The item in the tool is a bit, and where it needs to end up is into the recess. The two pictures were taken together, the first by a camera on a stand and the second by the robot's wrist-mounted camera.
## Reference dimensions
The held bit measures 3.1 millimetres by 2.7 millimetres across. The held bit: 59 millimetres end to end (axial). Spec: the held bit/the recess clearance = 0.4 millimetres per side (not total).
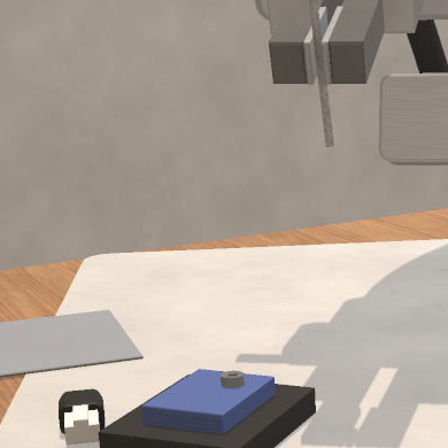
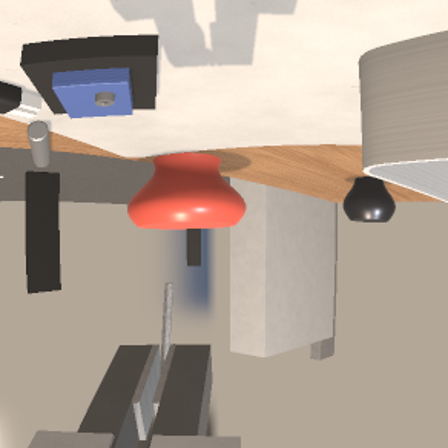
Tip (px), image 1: [330, 146]
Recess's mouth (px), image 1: [232, 374]
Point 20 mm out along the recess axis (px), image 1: [228, 319]
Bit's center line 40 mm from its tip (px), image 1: [316, 27]
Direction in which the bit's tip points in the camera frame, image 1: [0.11, 0.94, 0.32]
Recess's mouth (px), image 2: [104, 103]
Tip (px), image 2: [169, 283]
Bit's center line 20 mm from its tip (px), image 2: [165, 341]
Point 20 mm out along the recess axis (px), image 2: [102, 147]
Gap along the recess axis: 75.8 mm
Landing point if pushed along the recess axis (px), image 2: [171, 69]
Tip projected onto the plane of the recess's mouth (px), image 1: [337, 353]
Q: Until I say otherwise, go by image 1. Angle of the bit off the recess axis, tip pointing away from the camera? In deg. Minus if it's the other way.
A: -2
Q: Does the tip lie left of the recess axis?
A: No
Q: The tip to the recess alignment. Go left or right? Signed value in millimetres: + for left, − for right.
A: 38.1
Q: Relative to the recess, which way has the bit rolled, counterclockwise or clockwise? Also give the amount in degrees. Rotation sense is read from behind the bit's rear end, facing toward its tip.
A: Hard to tell from this view: somewhere between 2° counterclockwise and 62° counterclockwise. I'd look again from closer, or from another side.
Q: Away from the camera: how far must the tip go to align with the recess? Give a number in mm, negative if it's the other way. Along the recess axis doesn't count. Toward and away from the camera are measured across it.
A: -18.5
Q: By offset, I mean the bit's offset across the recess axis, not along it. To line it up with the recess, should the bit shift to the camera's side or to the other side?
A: the camera's side
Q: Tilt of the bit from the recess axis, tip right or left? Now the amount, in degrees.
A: Right, 5°
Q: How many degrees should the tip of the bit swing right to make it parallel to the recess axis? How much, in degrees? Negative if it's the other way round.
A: -5
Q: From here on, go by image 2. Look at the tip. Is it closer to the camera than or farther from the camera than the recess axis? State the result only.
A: Closer
